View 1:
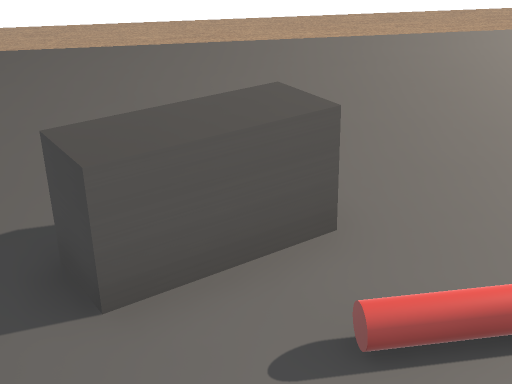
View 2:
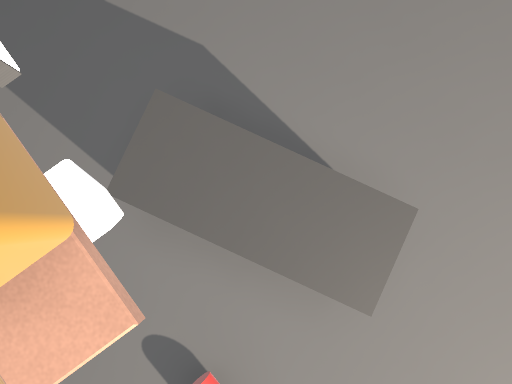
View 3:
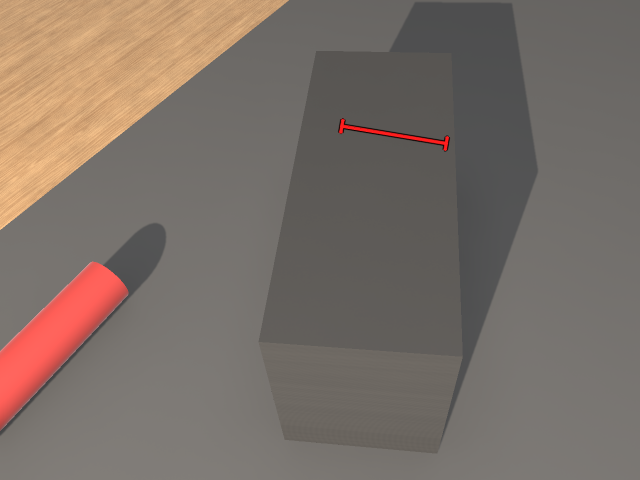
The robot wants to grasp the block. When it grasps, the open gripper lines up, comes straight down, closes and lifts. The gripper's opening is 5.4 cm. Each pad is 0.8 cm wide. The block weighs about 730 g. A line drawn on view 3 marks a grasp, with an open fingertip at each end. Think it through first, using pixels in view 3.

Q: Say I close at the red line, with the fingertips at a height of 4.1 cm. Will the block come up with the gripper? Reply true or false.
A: Open fingertips: [341, 126] and [446, 143]
Way in: a finger hits the block at [340, 53].
Answer: false
